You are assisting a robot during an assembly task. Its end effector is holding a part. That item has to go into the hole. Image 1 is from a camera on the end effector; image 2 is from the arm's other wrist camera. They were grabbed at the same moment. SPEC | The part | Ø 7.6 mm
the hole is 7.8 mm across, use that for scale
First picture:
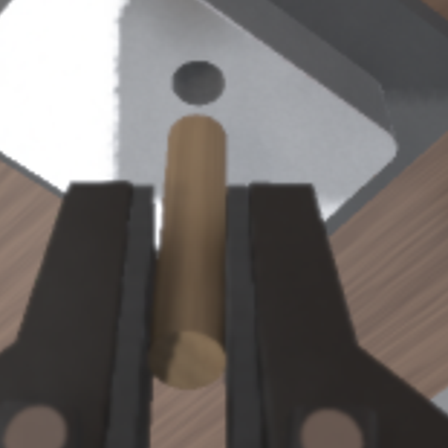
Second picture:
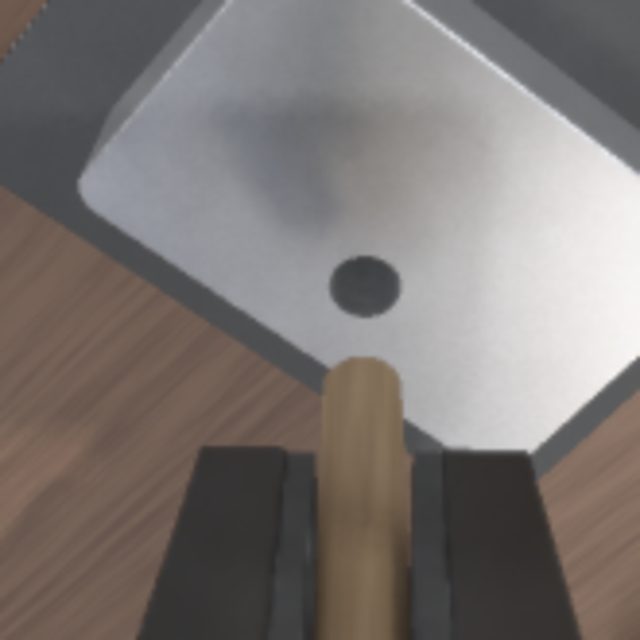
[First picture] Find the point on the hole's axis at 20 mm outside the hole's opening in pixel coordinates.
(196, 184)
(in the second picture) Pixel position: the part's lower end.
(362, 387)
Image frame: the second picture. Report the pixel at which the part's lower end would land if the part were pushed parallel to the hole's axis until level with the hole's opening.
(365, 300)
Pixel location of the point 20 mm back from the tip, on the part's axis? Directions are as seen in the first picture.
(191, 261)
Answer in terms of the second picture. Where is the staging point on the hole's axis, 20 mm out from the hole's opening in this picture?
(361, 419)
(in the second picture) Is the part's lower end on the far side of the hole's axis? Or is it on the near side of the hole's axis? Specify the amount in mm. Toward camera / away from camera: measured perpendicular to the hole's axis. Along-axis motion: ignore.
1.7 mm to the far side
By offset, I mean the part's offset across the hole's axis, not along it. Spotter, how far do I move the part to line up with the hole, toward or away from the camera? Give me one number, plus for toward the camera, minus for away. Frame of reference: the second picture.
+1.7 mm
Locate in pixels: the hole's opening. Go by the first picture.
(198, 83)
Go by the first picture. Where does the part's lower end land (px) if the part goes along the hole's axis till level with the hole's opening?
(198, 73)
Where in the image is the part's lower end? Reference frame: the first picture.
(197, 138)
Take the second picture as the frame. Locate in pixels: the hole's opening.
(365, 287)
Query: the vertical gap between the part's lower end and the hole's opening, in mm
13.7
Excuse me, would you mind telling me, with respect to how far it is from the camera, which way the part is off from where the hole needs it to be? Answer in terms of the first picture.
Too near the camera
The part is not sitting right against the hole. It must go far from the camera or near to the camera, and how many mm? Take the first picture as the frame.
Far from the camera, by 1.7 mm.
